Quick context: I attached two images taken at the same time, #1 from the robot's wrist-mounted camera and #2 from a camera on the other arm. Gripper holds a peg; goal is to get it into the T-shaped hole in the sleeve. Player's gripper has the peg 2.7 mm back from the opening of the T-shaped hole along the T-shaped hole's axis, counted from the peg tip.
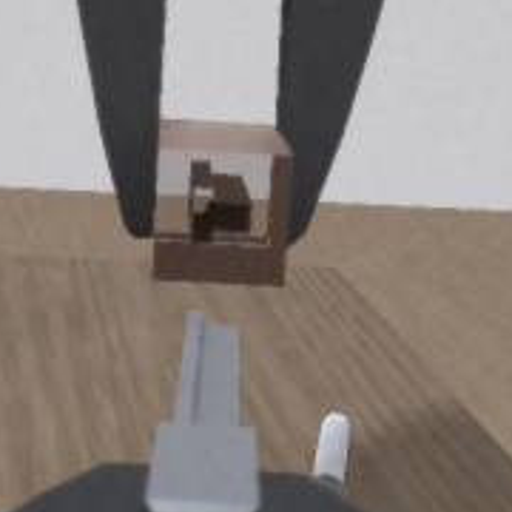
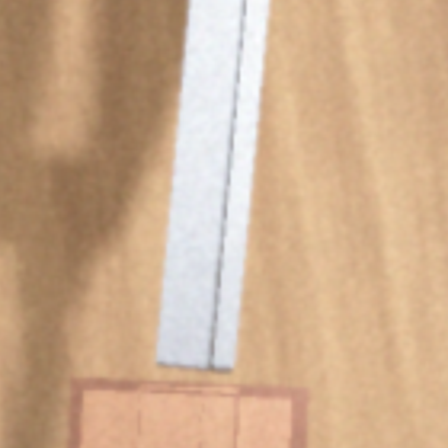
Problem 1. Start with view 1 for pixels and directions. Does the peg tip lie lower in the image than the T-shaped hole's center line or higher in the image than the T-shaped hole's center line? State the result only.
lower
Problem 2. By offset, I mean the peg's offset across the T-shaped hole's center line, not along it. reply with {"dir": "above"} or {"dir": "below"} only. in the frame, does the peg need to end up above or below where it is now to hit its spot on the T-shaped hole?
{"dir": "above"}
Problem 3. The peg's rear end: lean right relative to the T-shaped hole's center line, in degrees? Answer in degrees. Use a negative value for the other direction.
-3
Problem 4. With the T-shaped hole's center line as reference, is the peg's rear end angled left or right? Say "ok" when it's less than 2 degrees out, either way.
left
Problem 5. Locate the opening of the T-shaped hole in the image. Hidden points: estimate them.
(222, 218)
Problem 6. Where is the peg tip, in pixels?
(212, 335)
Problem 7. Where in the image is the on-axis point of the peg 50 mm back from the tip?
(205, 456)
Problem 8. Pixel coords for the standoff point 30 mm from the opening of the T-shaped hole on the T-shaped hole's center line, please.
(232, 264)
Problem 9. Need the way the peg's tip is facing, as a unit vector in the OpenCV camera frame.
[0.01, -0.20, 0.98]
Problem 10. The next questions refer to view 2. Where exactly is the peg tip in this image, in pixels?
(193, 369)
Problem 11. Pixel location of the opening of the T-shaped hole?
(188, 388)
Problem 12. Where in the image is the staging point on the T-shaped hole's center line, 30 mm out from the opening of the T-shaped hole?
(205, 32)
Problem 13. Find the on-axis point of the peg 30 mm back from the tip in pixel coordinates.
(224, 50)
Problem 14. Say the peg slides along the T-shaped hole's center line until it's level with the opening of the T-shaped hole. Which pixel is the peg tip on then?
(192, 398)
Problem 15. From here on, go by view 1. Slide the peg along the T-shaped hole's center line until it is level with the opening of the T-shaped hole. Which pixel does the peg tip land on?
(211, 330)
